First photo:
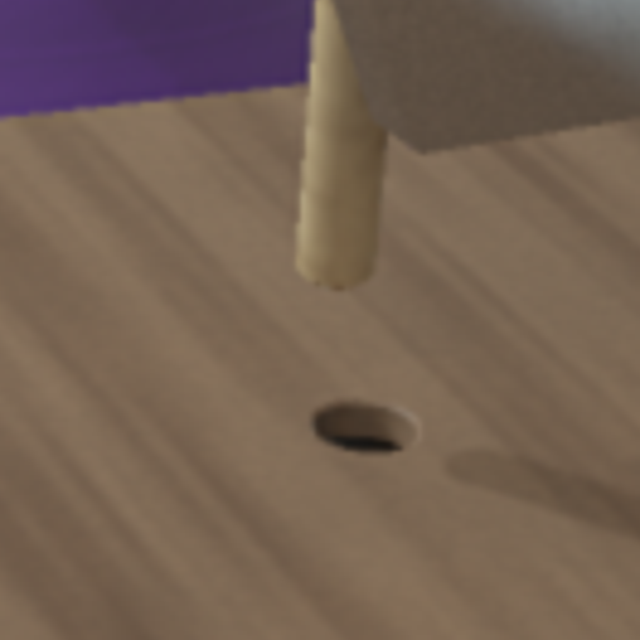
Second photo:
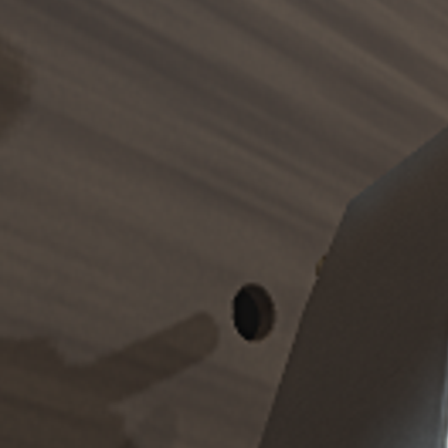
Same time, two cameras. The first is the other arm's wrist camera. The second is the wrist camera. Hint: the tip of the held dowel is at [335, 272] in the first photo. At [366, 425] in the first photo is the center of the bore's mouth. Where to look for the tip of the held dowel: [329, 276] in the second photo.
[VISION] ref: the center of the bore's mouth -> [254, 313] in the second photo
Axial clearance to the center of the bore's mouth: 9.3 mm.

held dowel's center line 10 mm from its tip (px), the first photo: [348, 111]
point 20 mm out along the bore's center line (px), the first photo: [401, 80]
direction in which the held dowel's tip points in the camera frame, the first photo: [-0.10, 0.82, 0.56]
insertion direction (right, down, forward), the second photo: [-0.80, 0.24, 0.55]
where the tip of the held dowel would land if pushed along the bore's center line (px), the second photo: [260, 290]
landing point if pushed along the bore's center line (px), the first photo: [320, 428]
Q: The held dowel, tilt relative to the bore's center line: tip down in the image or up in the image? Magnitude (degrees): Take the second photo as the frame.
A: down, 9 deg
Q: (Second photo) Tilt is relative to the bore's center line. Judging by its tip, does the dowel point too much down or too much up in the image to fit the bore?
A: down
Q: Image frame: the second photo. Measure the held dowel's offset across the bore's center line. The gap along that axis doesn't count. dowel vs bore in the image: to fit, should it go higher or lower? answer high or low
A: low
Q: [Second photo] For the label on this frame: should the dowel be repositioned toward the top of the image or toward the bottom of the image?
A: Bottom
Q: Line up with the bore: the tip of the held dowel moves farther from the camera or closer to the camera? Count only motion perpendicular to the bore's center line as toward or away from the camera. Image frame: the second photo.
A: closer
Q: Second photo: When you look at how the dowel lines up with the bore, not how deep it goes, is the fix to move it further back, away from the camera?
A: No
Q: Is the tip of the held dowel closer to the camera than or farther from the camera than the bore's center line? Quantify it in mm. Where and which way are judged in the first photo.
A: closer, 0.8 mm
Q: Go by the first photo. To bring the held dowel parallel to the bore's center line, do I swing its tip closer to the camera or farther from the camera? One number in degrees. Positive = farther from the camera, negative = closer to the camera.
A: -10
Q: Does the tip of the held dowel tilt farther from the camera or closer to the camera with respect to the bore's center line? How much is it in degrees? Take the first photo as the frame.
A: farther, 10 deg
